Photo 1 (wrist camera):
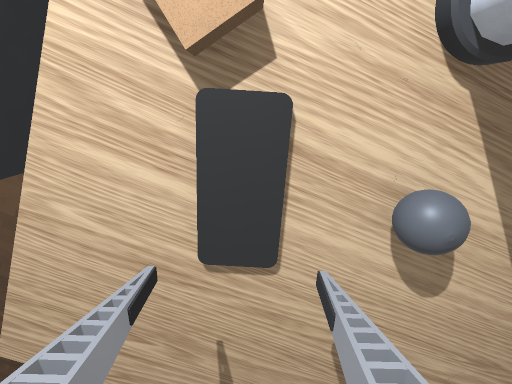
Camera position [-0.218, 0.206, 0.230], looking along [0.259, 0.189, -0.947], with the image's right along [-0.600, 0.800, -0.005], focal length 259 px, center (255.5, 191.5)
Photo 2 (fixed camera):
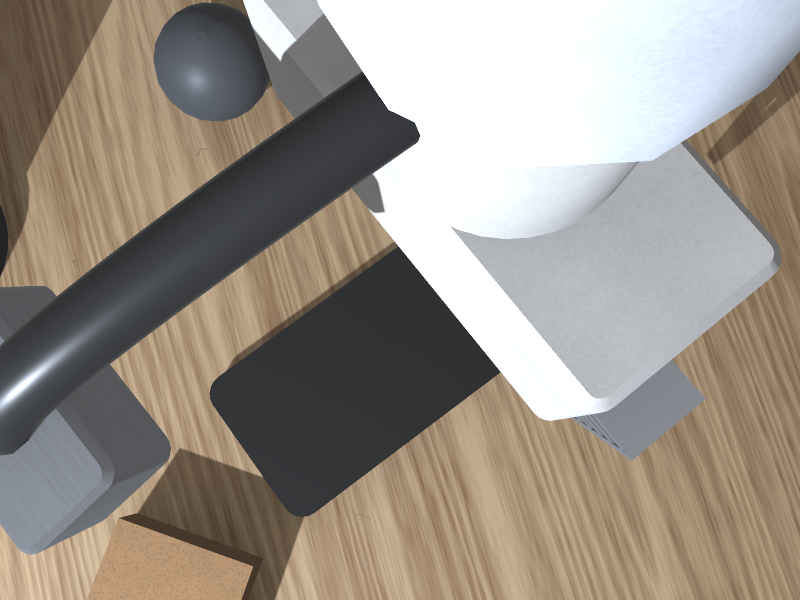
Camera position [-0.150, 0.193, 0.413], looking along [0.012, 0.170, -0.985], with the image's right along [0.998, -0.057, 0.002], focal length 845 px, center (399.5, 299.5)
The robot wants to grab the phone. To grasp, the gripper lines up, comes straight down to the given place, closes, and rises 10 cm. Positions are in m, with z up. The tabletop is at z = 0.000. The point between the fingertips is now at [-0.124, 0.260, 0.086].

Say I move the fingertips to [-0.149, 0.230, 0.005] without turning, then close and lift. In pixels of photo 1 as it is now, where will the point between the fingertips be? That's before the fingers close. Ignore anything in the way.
[232, 184]

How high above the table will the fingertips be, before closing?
0.005 m

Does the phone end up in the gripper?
Yes

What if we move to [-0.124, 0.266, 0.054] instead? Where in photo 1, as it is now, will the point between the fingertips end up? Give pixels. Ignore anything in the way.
[246, 253]

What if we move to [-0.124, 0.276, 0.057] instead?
[257, 262]

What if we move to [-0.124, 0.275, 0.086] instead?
[255, 287]

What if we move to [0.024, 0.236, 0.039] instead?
[131, 335]

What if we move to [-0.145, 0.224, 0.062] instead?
[215, 207]

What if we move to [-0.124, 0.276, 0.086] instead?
[256, 287]

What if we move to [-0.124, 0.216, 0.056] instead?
[191, 219]

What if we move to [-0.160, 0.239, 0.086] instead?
[243, 219]
